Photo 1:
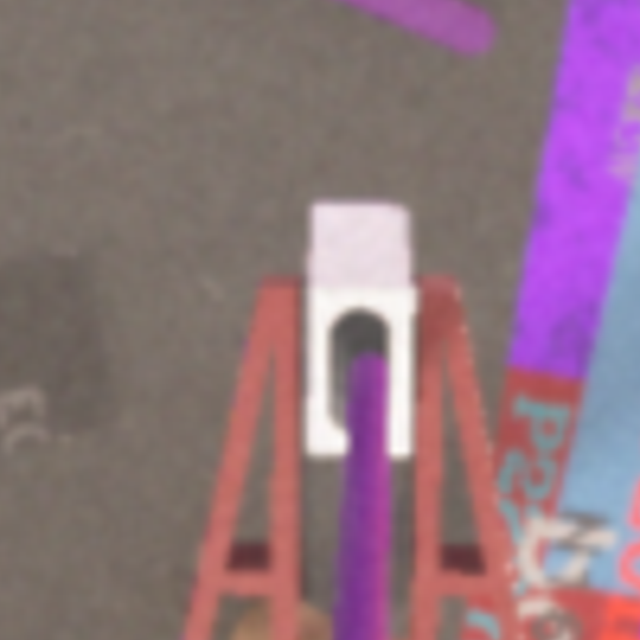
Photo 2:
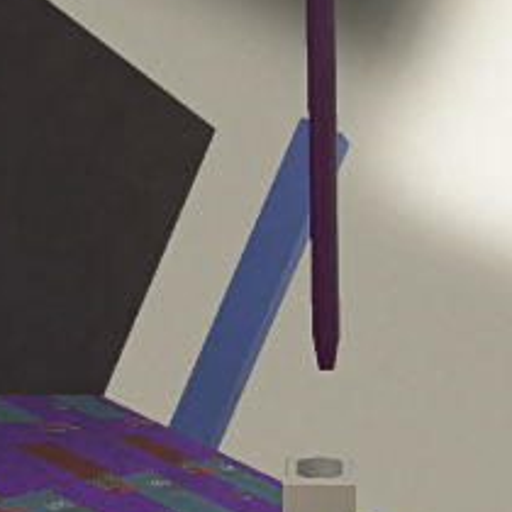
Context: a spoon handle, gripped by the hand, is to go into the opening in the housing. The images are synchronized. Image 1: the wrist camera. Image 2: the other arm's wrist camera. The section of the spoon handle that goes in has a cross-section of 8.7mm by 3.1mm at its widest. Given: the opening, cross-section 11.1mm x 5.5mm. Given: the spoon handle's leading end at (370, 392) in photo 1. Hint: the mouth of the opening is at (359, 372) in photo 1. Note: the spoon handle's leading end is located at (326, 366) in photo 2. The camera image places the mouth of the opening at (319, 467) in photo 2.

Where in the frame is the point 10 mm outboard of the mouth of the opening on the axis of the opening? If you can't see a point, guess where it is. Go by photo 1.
(359, 402)
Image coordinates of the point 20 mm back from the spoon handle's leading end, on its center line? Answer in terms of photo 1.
(367, 479)
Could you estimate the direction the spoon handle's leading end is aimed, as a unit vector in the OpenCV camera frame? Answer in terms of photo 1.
[0.01, -0.33, 0.95]
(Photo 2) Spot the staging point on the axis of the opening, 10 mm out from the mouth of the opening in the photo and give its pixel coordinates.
(319, 383)
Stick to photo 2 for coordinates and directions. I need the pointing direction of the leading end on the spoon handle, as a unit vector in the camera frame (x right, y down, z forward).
[0.02, 0.98, 0.22]
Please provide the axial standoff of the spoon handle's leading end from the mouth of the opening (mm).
11.9 mm
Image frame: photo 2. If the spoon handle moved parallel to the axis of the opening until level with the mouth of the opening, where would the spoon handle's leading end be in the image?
(326, 465)
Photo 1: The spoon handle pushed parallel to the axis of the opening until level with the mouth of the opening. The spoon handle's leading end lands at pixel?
(369, 356)
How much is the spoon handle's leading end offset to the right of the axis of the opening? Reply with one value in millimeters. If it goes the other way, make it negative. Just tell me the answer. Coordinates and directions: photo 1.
+0.8
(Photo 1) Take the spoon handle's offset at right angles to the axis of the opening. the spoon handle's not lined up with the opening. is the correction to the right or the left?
to the left
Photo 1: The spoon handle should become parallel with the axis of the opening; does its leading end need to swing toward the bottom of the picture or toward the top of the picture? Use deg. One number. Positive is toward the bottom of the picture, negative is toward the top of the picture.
+3.8
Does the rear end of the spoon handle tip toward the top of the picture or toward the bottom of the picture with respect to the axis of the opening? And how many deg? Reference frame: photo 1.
down, 3.8 degrees
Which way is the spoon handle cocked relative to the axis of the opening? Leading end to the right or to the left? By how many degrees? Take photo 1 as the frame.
right, 1.0 degrees
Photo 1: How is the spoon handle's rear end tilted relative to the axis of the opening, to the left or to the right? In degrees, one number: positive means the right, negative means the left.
-1.0
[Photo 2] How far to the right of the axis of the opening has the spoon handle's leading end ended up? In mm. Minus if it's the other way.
+0.8
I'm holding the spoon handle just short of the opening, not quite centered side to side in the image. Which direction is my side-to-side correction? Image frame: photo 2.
Leftward.
